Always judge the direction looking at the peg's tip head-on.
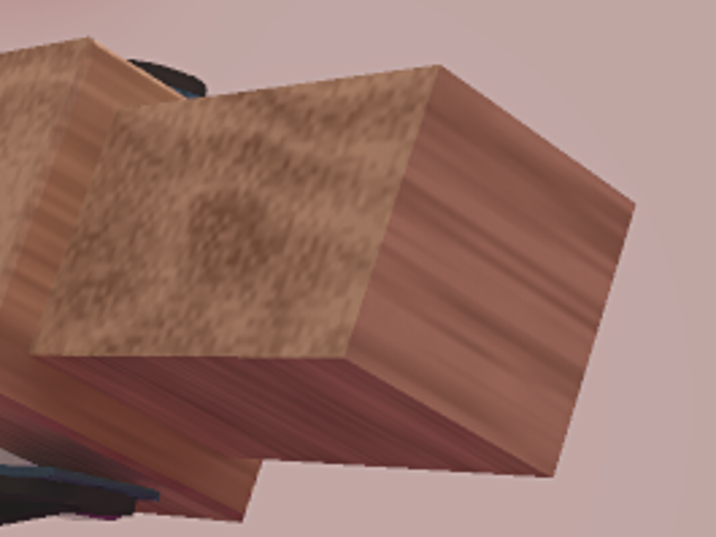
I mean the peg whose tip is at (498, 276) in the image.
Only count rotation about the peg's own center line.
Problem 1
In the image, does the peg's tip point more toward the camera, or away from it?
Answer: toward

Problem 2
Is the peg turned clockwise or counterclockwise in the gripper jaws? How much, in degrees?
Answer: clockwise, 11 degrees

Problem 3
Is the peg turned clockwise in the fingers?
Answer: yes
